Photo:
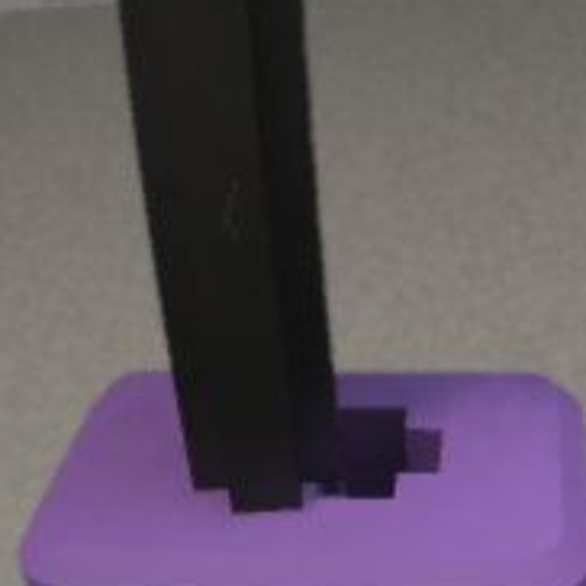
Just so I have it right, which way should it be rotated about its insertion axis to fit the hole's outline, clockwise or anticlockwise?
Clockwise
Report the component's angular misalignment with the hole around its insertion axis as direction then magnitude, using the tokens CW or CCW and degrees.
CCW 9
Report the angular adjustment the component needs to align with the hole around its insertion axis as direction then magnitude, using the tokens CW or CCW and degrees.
CW 9
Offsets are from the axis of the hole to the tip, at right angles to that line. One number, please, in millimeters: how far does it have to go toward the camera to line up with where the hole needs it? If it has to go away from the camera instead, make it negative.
-0.7 mm
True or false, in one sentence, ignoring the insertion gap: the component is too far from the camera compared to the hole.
False, it is not too far from the camera.
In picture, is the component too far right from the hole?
No
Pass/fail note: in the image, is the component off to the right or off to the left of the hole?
Off to the left
